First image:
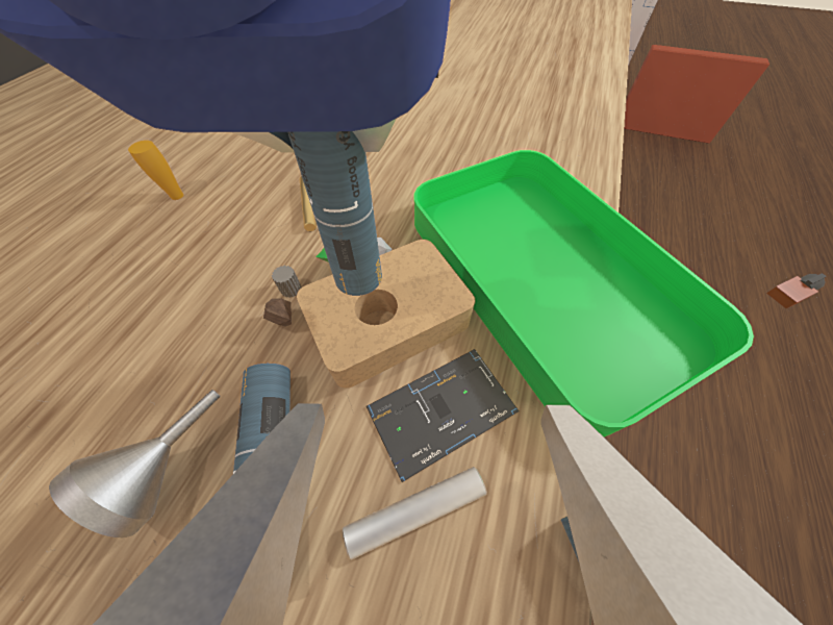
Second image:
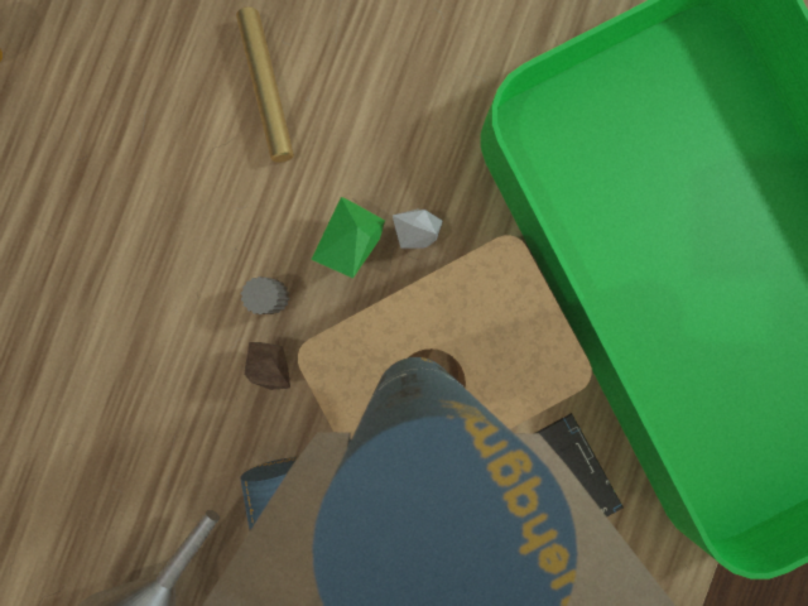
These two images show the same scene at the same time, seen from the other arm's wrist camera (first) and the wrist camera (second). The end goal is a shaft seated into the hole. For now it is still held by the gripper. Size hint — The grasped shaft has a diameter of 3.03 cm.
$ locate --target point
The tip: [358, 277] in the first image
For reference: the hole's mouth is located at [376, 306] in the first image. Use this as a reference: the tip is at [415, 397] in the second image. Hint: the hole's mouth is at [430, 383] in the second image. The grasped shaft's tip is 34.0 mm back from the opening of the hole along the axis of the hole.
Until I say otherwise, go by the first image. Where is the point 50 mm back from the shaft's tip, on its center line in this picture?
[344, 213]
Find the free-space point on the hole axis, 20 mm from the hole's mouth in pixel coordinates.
[372, 290]
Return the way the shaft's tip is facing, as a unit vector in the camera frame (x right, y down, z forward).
[0.00, 0.57, 0.82]
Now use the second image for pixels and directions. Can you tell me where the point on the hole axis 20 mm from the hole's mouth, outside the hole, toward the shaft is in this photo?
[433, 391]
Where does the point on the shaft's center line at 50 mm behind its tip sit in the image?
[420, 423]
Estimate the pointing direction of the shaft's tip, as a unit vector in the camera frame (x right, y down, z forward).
[0.00, 0.06, 1.00]
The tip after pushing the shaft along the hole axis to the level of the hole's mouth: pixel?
[413, 383]
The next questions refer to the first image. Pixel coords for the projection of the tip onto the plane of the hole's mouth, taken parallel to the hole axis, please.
[365, 306]
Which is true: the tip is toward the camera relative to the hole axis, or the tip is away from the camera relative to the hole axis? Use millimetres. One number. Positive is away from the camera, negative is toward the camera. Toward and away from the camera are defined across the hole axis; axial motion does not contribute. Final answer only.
2.1
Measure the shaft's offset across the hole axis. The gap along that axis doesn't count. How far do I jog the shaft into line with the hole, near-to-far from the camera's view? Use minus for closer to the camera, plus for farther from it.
-2.1 mm
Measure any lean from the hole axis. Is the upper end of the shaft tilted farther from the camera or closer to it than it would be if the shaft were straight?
farther
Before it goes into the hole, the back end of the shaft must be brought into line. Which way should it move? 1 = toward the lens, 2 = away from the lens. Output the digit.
1
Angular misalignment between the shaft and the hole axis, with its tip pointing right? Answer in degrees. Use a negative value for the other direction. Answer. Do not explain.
-1
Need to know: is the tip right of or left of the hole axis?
left
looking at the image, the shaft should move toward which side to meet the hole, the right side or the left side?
the right side
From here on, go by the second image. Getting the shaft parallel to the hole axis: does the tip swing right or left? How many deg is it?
0°
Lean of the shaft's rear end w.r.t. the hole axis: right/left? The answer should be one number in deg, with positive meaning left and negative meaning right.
0
